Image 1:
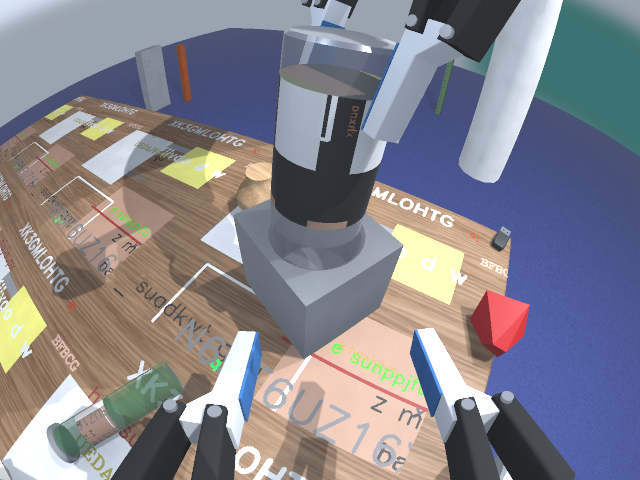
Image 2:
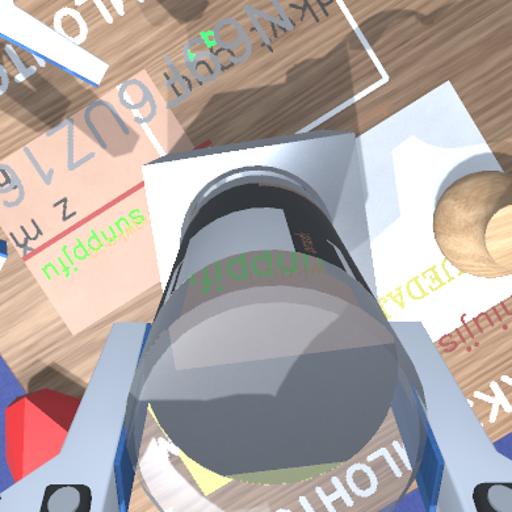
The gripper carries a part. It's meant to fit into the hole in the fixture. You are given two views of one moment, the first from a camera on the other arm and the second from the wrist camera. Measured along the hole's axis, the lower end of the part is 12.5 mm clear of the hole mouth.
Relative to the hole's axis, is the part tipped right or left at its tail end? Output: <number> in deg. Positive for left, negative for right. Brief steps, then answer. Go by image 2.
Leading end at x=258, y=246
50 mm back along its center line: x=264, y=308
If it were straight, that would be at x=266, y=291
The difference has a component of 1.6 px left
At about 3.84 px/mm, that's 1.6 / 3.84 = 0.4 mm
Its tail end leans asin(0.4 / 50) = 0° that way
Final answer: 0
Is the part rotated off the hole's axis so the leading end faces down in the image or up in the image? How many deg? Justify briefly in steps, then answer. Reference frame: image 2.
Leading end at x=258, y=246
50 mm back along its center line: x=264, y=308
If it were straight, that would be at x=266, y=291
The difference has a component of 17.4 px down in the image
At about 3.76 px/mm, that's 17.4 / 3.76 = 4.6 mm
Its tail end leans asin(4.6 / 50) = 5° that way, so its leading end points up in the image
Final answer: up, 5 degrees
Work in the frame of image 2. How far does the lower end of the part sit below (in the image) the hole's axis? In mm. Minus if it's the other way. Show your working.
Leading end at x=258, y=246, hole at x=257, y=242
Gap along the axis ≈ 12.5 mm
Pushed straight in, it lands at x=257, y=238
Its miss has a component of 4.0 px up in the image
Scale that way ≈ 2.62 px/mm
Offset = 4.0 / 2.62 = 1.5 mm
Final answer: -1.5
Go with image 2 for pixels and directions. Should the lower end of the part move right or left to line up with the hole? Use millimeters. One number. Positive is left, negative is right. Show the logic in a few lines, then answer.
Leading end at x=258, y=246, hole at x=257, y=242
Gap along the axis ≈ 12.5 mm
Pushed straight in, it lands at x=257, y=238
Its miss has a component of 0.1 px left
Scale that way ≈ 2.65 px/mm
Offset = 0.1 / 2.65 = 0.0 mm
Final answer: 0.0
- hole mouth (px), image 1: x=317, y=231
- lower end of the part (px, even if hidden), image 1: x=315, y=217
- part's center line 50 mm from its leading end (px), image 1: x=329, y=138
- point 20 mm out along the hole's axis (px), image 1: x=318, y=206
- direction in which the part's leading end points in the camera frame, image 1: [-0.14, 0.70, 0.70]
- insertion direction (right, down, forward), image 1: [-0.06, 0.68, 0.73]
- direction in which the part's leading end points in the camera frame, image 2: [0.01, -0.16, 0.99]
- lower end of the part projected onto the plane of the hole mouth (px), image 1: x=314, y=232
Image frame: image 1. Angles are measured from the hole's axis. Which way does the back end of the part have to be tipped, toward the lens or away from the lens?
Toward the lens
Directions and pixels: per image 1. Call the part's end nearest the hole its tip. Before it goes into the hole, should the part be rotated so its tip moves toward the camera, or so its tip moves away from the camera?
It should be rotated so its tip moves away from the camera.
